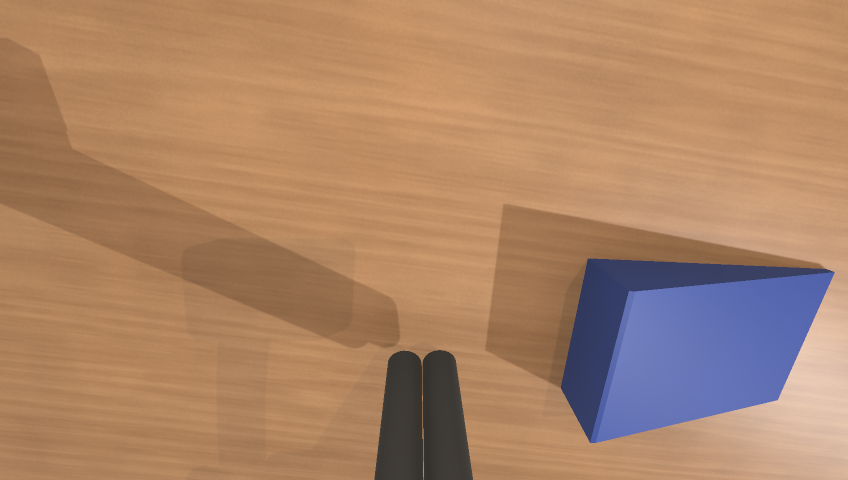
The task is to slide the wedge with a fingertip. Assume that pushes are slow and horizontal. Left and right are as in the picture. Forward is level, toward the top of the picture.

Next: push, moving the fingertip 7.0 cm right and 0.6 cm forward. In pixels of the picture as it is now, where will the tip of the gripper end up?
(620, 359)

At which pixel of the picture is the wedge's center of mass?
(672, 344)

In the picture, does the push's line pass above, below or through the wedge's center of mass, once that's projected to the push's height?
Through it

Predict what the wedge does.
It slides along with almost no turn.

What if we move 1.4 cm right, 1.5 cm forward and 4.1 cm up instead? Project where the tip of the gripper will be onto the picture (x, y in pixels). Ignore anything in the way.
(482, 436)

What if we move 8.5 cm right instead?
(658, 372)

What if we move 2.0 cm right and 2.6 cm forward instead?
(480, 308)

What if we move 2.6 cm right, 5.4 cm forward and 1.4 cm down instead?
(495, 218)

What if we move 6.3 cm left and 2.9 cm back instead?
(256, 441)
